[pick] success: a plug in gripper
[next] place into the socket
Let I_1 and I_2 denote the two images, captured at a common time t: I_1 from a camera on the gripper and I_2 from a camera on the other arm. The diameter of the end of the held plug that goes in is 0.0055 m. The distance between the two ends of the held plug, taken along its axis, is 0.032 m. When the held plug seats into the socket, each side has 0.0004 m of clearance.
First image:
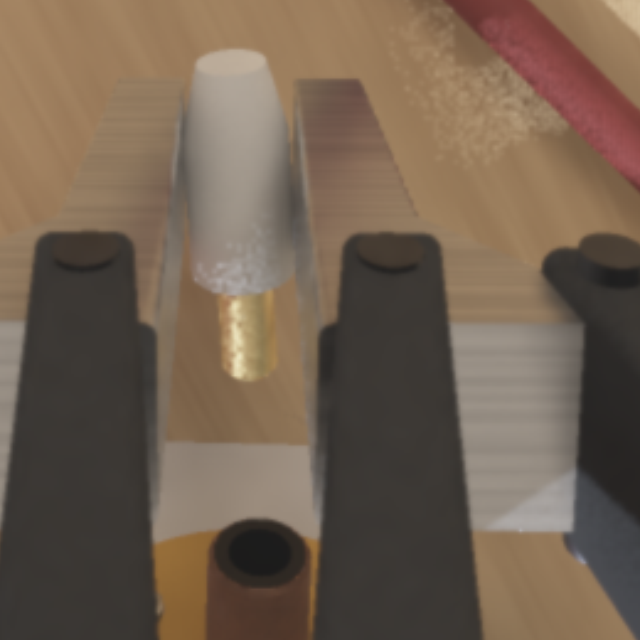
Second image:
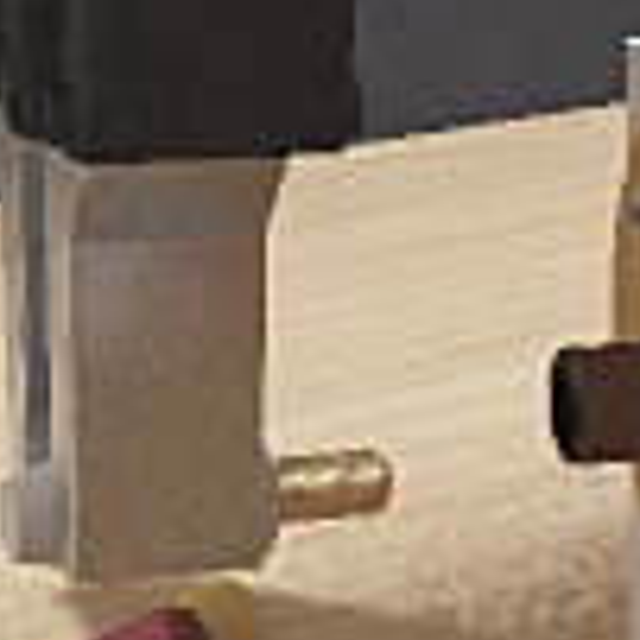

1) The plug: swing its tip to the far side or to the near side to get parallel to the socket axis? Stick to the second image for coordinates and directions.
Near side

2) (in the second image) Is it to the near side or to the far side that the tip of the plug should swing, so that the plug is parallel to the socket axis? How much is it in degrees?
Near side, 5 deg

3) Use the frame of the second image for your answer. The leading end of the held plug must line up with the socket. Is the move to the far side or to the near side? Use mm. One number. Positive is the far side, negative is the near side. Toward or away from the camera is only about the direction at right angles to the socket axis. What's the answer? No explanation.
0.3

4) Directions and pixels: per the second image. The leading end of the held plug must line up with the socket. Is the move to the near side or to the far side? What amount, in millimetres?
Far side, 0.3 mm

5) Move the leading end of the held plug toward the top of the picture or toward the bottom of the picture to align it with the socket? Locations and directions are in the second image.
Up

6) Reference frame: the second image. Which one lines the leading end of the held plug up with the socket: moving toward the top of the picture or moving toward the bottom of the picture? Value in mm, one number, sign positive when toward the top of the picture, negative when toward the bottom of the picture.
4.7
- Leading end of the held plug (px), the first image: (250, 369)
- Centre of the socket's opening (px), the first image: (260, 552)
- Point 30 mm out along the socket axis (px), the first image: (271, 263)
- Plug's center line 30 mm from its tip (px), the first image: (232, 80)
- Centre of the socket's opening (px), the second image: (564, 407)
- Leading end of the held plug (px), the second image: (384, 480)
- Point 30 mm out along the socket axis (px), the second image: (217, 438)
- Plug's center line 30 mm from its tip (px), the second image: (31, 518)
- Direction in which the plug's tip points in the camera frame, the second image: [0.92, -0.10, 0.37]
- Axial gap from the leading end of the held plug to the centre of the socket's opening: 16.3 mm
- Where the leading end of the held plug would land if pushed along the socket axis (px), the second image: (570, 462)
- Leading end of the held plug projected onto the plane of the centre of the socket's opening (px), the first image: (245, 518)
